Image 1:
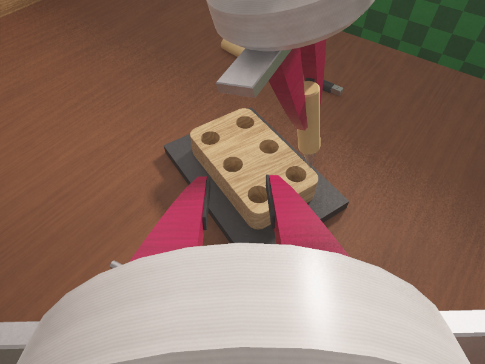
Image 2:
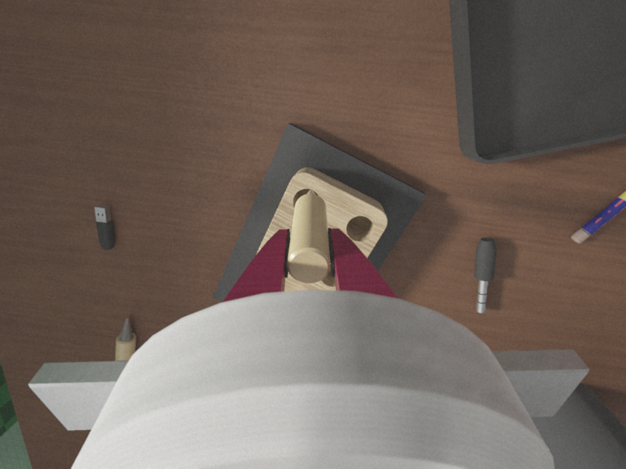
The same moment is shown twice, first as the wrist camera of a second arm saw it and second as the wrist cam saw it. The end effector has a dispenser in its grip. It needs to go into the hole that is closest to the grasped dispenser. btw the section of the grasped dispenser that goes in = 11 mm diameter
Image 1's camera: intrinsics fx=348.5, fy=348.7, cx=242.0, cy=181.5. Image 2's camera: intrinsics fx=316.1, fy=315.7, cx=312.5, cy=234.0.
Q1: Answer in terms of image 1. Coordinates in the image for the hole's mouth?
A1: (296,174)
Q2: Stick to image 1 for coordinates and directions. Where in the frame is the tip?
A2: (310,167)
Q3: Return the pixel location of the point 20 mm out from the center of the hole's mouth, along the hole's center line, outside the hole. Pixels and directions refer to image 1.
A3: (299,157)
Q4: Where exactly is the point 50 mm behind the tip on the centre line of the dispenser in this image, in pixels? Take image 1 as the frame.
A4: (308,117)
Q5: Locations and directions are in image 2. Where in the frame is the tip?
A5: (311,191)
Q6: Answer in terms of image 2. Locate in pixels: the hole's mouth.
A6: (306,202)
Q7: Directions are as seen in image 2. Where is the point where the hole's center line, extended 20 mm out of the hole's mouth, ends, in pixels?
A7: (302,211)
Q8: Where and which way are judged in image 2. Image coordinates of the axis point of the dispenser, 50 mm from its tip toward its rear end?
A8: (309,235)
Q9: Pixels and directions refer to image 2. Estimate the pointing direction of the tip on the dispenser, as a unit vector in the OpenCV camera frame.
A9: [0.01, -0.49, 0.87]
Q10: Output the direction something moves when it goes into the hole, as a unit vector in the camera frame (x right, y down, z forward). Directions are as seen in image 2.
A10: [0.09, -0.34, 0.93]
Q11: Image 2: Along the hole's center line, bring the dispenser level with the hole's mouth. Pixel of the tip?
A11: (314,184)
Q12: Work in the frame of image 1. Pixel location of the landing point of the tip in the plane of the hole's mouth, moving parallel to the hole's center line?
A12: (306,183)
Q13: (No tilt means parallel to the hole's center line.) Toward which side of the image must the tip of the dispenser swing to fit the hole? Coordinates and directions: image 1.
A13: Left
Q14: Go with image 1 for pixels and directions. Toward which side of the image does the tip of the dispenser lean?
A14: Right
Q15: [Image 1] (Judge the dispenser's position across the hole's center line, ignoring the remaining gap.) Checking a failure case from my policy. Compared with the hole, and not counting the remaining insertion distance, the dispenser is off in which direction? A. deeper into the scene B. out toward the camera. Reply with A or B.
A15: B
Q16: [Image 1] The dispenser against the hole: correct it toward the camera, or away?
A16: away
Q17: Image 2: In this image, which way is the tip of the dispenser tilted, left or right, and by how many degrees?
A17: Left, 5 degrees
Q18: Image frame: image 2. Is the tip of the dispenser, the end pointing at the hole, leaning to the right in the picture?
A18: No
